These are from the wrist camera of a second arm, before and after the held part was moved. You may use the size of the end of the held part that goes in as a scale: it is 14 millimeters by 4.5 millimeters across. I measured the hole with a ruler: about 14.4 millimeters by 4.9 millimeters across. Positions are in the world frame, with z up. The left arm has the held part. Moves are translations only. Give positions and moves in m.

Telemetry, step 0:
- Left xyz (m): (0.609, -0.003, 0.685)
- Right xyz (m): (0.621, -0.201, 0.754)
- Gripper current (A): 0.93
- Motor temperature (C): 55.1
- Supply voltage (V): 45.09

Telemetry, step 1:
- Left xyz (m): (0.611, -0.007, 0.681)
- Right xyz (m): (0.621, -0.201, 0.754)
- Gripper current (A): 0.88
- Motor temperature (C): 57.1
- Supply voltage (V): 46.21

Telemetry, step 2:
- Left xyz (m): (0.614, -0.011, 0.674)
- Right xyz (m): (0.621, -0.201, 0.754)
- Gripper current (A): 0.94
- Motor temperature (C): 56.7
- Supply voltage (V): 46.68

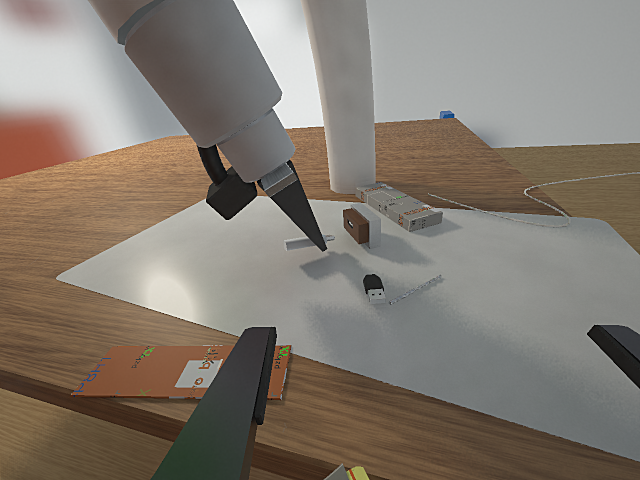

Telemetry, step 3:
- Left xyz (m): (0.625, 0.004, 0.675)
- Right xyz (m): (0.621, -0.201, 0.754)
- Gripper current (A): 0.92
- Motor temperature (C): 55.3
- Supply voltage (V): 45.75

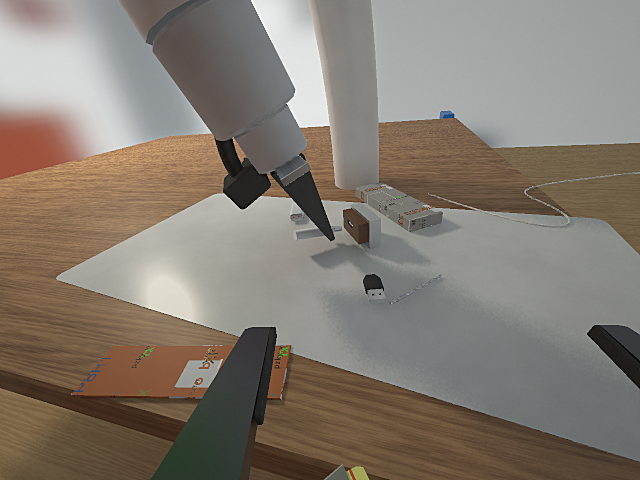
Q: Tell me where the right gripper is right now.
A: (0.621, -0.201, 0.754)
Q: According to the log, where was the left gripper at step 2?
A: (0.614, -0.011, 0.674)
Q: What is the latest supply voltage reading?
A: 45.75 V
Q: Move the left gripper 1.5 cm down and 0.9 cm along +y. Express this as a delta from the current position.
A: (0.000, 0.009, -0.015)
